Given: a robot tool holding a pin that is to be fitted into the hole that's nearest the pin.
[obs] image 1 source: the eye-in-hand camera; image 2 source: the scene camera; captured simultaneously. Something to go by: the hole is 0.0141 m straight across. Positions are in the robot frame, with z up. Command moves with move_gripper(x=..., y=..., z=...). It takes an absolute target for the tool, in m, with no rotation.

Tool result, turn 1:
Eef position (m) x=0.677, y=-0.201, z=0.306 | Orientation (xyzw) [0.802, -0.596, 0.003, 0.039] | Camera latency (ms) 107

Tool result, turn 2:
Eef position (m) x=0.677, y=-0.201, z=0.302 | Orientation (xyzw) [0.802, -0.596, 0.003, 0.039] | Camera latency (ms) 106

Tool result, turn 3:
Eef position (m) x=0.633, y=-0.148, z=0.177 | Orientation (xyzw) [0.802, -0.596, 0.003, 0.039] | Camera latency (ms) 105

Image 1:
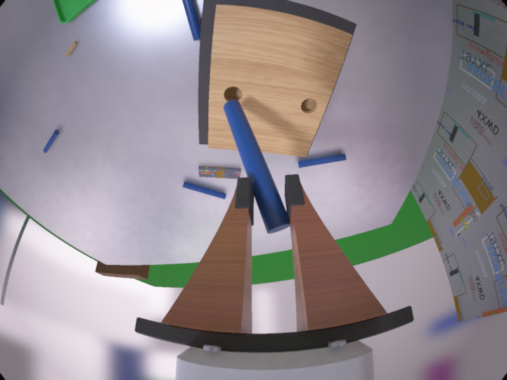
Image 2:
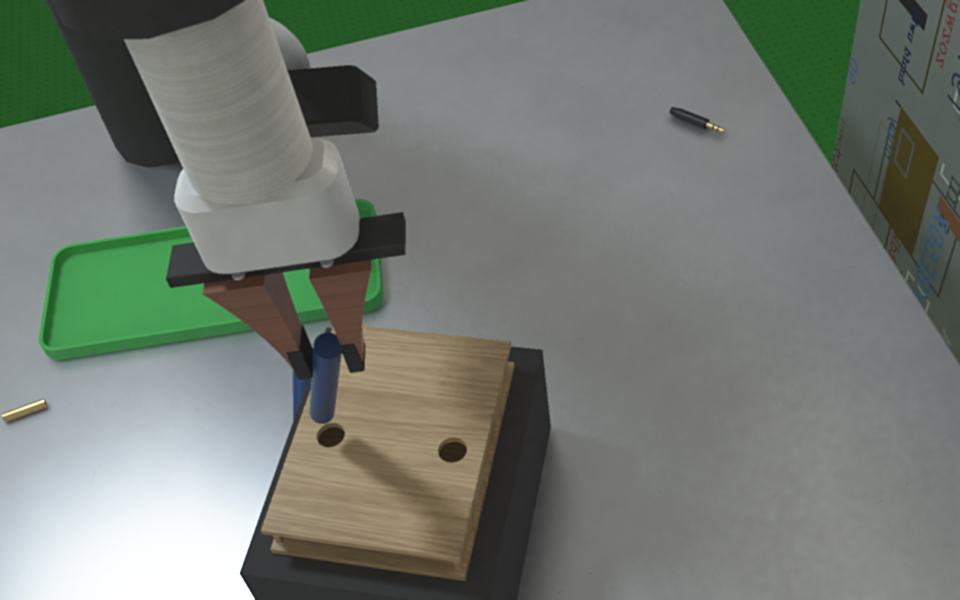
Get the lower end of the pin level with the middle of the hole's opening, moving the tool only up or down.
move_gripper(x=0.633, y=-0.148, z=0.156)
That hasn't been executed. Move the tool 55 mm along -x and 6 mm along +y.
move_gripper(x=0.578, y=-0.142, z=0.177)
